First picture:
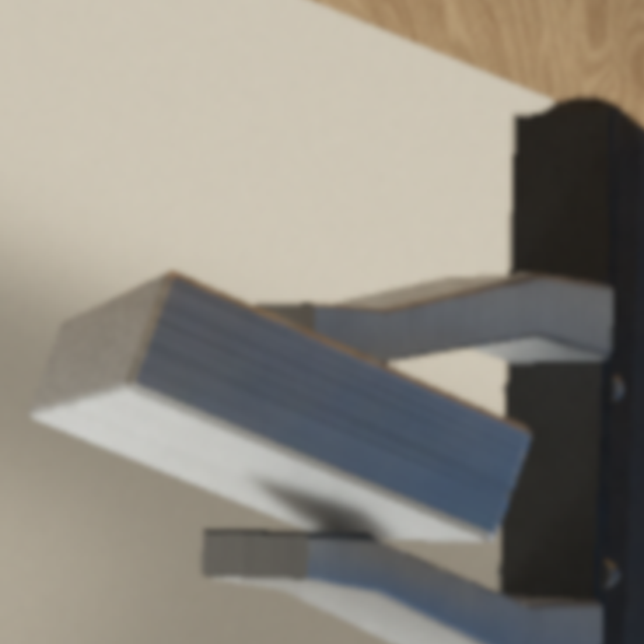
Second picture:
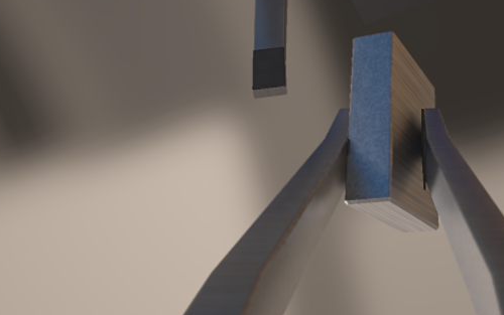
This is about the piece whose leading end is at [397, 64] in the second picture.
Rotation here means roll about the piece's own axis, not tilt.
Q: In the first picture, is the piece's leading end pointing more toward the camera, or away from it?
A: Toward
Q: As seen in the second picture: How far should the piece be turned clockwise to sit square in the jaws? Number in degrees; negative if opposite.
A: +19
